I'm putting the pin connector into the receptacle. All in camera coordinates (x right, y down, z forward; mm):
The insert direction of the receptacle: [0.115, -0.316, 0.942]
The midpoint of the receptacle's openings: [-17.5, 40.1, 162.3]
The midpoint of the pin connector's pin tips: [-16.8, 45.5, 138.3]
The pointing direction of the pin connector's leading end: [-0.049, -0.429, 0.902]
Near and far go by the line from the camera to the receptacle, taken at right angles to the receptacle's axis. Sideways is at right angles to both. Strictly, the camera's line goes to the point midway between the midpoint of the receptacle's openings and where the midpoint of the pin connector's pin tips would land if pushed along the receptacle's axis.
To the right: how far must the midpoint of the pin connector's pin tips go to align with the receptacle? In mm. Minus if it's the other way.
-2.4
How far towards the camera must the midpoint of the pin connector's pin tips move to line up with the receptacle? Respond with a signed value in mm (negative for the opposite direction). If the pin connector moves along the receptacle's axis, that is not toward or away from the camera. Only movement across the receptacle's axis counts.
-3.6
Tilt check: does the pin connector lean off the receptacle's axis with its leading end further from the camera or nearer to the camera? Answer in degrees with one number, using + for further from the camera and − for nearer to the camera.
-3
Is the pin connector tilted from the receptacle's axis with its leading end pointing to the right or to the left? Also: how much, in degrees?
11 deg left
